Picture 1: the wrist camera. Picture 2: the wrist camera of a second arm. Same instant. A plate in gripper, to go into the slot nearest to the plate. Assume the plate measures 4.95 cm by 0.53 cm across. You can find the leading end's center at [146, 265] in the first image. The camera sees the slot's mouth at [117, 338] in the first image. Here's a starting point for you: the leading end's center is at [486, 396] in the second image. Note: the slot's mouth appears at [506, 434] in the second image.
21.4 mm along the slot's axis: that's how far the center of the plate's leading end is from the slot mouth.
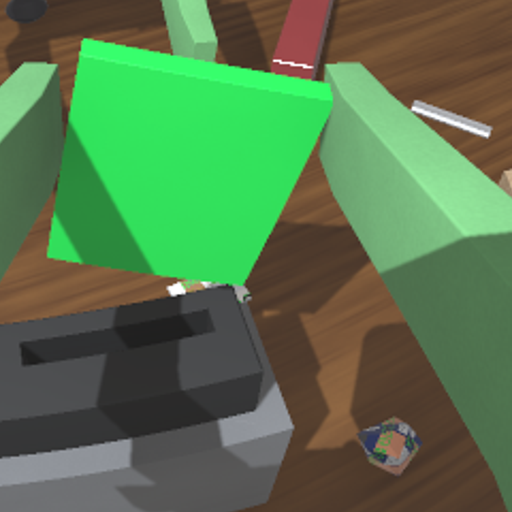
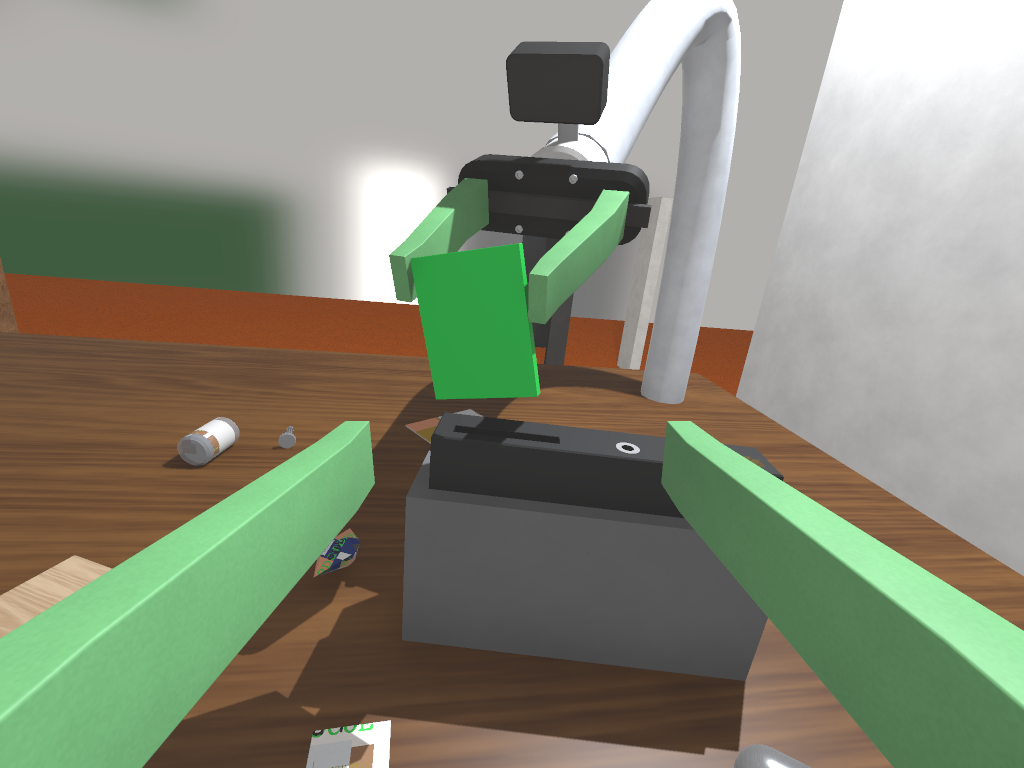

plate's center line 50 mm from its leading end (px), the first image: [193, 126]
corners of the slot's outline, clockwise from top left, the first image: [19, 341], [208, 308], [215, 330], [22, 365]
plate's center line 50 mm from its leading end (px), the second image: [470, 286]
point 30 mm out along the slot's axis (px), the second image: [512, 376]
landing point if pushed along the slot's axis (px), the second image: [483, 438]
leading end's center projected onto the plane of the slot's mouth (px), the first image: [150, 308]

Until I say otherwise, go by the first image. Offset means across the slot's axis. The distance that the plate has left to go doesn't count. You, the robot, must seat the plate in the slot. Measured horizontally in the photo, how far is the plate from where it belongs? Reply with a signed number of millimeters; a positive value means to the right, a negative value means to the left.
+10 mm

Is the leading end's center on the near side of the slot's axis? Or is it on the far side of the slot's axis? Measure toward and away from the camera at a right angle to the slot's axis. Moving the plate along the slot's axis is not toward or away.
far side

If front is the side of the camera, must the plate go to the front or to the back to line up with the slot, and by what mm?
To the front, 8 mm.

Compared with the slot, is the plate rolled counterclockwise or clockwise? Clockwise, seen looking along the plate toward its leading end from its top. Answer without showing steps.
clockwise

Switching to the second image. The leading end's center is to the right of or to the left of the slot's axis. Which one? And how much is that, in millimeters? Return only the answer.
left, 11 mm
